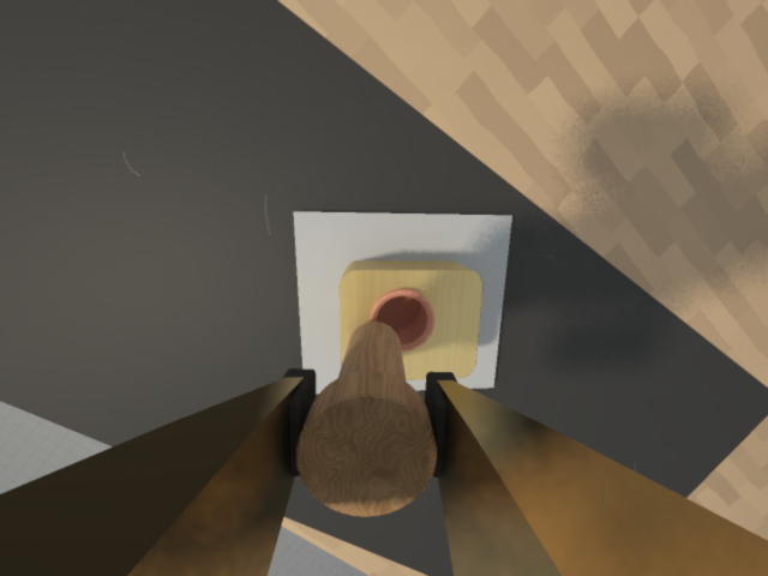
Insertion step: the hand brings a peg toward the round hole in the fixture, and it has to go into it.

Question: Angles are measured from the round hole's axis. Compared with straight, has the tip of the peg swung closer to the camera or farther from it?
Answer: farther
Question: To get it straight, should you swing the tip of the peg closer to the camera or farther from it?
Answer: closer
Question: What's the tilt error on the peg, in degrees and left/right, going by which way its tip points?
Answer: 2.4° right
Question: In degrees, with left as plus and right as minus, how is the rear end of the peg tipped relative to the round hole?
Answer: +2.4°
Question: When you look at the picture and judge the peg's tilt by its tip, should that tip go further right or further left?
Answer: The tip should go further left.
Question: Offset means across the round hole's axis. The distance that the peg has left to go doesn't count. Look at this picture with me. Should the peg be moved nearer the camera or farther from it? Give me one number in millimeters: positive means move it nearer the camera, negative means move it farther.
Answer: +7.8 mm
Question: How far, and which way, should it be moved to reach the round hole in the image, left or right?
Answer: 14.9 mm right
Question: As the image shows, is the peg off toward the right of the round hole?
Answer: No
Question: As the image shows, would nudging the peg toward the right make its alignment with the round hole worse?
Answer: No
